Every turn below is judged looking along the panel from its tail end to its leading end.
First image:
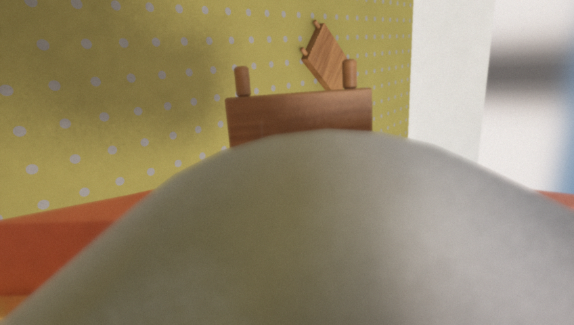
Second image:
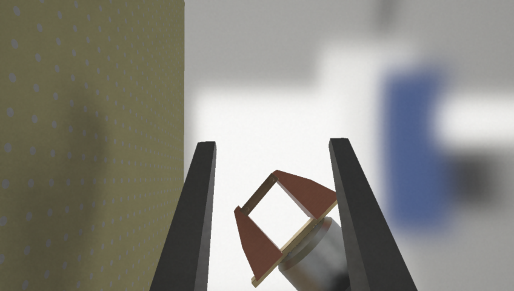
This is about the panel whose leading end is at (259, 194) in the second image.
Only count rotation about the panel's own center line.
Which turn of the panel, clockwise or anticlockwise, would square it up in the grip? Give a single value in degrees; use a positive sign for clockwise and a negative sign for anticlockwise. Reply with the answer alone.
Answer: -6
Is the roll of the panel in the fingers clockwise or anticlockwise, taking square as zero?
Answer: Clockwise
